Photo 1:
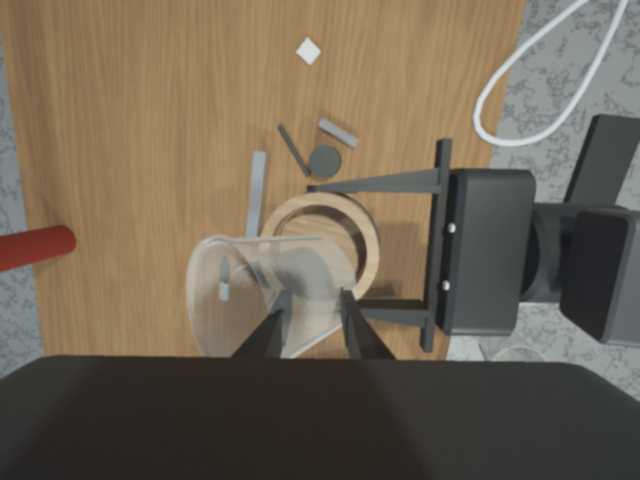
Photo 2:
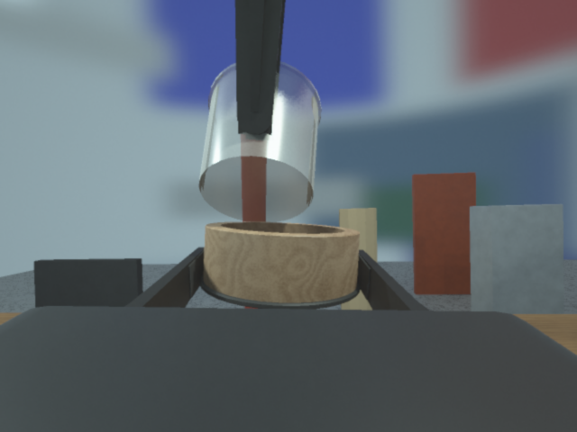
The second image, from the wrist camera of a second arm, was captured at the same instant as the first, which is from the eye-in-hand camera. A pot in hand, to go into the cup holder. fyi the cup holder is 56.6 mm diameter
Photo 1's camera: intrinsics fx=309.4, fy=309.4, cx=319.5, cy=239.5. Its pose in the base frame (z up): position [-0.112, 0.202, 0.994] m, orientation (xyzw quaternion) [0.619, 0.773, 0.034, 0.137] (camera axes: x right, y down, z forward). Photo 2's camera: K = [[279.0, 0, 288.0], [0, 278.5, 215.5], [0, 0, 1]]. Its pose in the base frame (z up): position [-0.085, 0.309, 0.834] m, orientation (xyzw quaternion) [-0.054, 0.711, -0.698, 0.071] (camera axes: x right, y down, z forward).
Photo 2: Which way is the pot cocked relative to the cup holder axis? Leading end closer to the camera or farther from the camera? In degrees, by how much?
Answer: 33° closer
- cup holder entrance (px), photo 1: (317, 254)
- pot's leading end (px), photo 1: (317, 282)
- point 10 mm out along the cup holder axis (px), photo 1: (314, 257)
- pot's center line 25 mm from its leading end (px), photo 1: (281, 294)
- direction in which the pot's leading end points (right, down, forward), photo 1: [0.66, -0.11, 0.74]
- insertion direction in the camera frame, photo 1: [0.15, -0.15, 0.98]
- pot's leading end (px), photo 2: (256, 195)
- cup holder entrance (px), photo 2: (283, 227)
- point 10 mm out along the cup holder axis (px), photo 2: (284, 205)
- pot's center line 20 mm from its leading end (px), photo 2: (260, 161)
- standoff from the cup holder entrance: 14.1 mm
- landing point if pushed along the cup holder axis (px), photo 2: (255, 226)
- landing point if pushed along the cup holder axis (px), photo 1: (320, 275)
